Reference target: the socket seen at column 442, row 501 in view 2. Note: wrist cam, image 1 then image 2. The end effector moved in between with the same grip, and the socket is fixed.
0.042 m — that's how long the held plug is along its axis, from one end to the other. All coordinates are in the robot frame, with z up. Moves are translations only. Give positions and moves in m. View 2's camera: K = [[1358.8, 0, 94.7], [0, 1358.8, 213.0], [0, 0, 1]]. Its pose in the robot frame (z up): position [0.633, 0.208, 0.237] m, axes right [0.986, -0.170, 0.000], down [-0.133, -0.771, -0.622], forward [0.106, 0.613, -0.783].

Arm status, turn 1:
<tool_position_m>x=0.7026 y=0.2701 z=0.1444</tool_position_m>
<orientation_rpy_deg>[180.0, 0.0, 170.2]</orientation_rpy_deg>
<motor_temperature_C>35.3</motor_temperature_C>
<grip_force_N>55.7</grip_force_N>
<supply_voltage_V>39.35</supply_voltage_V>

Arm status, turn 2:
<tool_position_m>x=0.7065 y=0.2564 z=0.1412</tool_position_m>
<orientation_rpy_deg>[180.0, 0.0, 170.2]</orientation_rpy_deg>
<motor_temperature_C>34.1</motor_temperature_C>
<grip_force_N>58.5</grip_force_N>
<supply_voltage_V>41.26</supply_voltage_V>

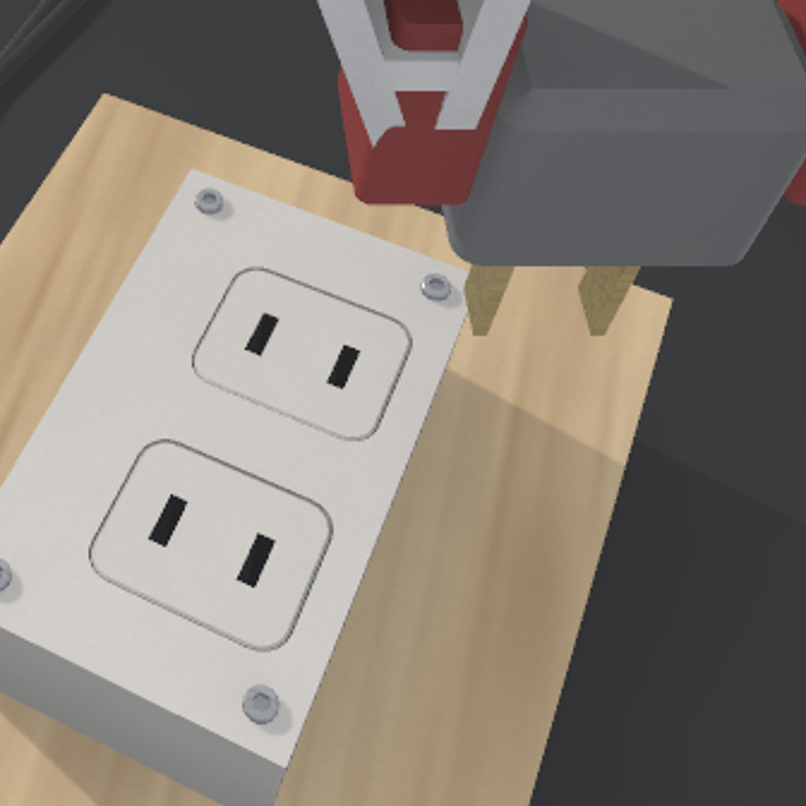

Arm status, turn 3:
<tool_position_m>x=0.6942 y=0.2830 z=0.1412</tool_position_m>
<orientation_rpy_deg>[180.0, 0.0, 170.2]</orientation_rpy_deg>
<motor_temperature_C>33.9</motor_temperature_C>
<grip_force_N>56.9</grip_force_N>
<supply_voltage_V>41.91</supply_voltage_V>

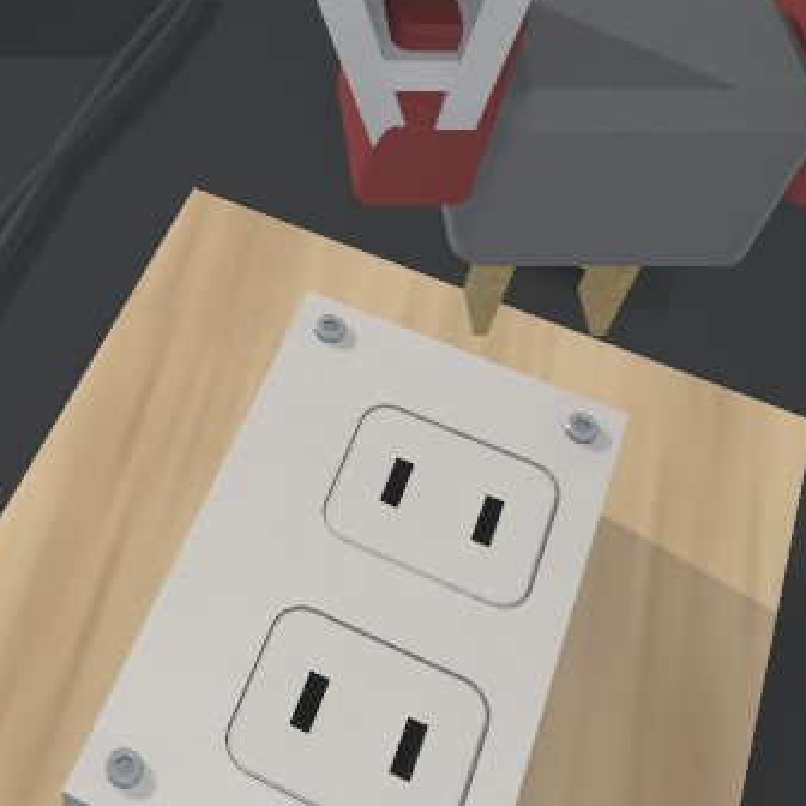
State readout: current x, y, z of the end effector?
x=0.6942 y=0.2830 z=0.1412

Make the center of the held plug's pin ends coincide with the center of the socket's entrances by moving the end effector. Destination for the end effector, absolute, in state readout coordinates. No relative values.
x=0.6931 y=0.2828 z=0.0967

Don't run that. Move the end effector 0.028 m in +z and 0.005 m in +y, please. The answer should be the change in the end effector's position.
x=0.0000 y=0.0050 z=0.0280
